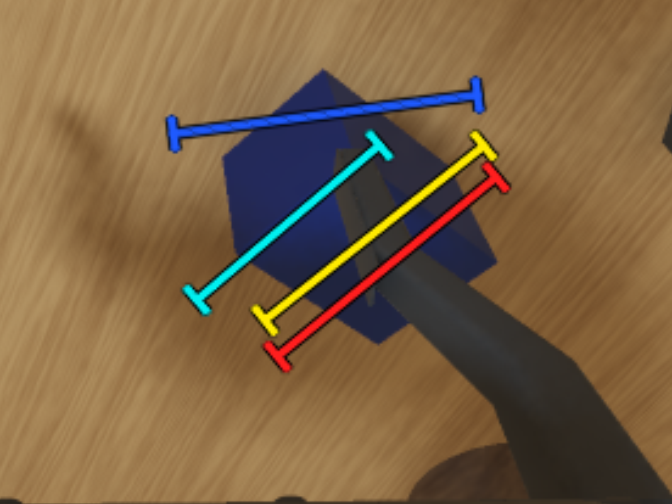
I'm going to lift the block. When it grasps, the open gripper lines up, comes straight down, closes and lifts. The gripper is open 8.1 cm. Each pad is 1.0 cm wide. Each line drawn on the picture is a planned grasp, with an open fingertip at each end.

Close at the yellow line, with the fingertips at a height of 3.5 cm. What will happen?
It's held firmly, and lifts cleanly.
